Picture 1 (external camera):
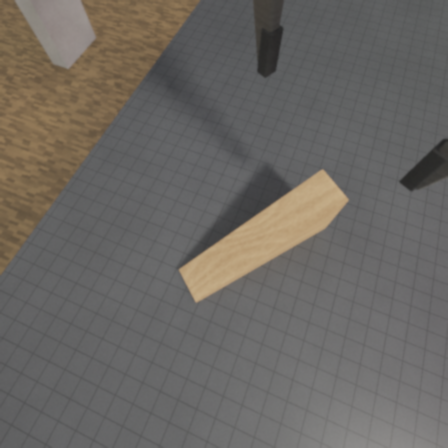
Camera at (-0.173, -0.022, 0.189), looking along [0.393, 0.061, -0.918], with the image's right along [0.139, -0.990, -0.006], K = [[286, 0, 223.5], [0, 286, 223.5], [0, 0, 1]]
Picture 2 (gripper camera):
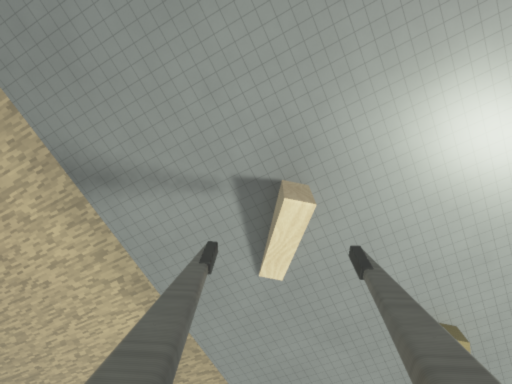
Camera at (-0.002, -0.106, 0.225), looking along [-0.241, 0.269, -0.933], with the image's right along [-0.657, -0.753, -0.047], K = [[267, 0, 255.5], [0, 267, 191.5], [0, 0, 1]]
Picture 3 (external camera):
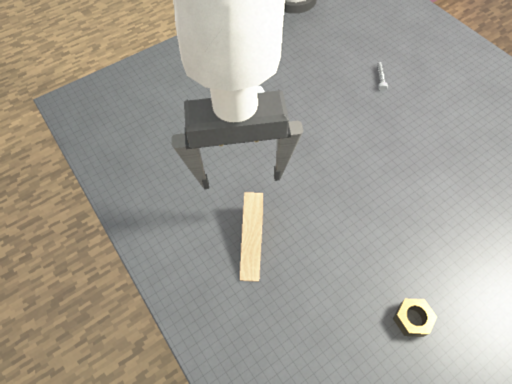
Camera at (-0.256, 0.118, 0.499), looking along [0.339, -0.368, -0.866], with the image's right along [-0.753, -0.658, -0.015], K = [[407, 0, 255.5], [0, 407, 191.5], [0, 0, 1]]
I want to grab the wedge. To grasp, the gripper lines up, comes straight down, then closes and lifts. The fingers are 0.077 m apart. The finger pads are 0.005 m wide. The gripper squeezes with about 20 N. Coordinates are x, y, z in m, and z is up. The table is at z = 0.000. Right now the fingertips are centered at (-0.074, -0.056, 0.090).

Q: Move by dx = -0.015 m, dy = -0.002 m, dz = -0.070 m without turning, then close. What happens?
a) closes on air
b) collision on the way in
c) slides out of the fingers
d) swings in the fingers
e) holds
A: e

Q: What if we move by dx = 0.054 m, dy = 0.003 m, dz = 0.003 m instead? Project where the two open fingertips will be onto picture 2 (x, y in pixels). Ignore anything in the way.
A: (143, 186) and (287, 189)

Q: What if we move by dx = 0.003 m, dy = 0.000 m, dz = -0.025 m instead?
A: (221, 224) and (336, 227)
